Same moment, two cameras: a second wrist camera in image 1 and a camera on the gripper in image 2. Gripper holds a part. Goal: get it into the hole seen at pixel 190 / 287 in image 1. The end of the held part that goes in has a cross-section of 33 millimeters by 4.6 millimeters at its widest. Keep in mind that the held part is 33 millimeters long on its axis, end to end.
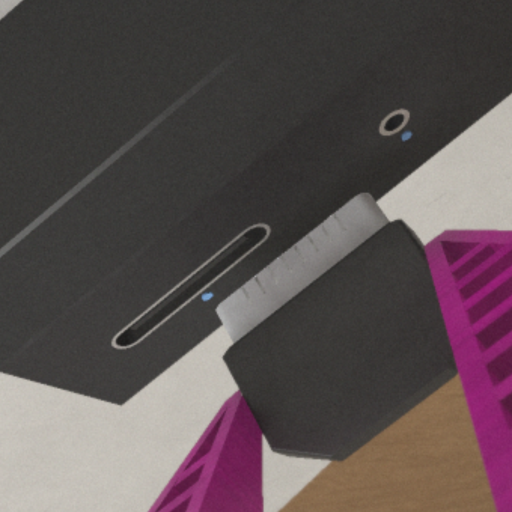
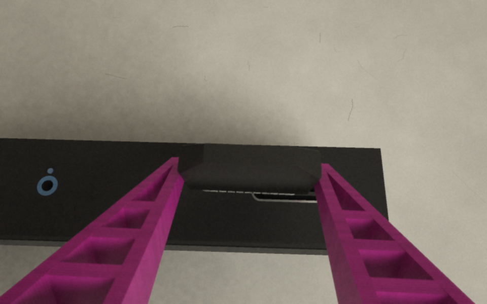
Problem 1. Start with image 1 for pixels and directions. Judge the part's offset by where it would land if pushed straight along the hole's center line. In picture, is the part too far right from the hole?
Yes

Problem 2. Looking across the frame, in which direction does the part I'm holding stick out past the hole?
To the right.

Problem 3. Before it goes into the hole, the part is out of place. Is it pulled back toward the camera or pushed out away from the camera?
Pulled back
